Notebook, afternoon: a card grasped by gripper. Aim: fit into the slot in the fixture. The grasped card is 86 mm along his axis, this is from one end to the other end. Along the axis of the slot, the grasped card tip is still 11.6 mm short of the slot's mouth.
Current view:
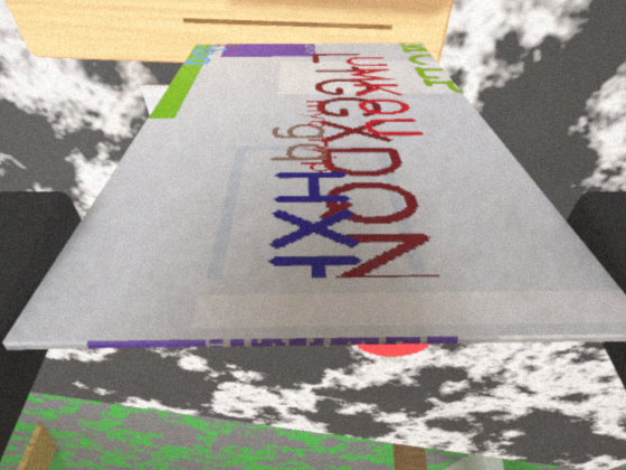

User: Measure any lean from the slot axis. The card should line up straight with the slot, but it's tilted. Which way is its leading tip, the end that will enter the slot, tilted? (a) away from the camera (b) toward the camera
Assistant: a

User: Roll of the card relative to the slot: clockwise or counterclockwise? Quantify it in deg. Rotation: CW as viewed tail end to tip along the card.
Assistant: counterclockwise, 1°

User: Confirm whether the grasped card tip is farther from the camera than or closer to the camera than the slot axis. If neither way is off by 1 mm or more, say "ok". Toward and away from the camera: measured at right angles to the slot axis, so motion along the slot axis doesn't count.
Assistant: closer

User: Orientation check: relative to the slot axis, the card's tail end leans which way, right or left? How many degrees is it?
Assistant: right, 3°

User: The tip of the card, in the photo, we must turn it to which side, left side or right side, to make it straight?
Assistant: right

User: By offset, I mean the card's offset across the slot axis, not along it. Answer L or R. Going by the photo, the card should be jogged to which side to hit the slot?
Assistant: L

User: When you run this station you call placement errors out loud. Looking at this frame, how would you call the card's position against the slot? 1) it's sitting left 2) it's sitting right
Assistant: 2

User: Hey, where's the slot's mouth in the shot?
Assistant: (286, 24)

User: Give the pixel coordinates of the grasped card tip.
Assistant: (309, 45)

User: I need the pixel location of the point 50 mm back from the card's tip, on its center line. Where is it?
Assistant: (316, 141)

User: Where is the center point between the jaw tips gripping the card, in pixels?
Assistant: (323, 219)

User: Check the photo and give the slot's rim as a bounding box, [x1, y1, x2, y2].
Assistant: [186, 18, 388, 30]

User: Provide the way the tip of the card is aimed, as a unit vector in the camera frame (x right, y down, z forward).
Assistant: [-0.02, -0.55, 0.84]

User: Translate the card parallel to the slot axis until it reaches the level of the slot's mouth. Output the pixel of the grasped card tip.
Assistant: (311, 23)

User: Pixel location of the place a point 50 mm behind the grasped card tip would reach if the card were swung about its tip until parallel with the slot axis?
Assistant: (290, 195)
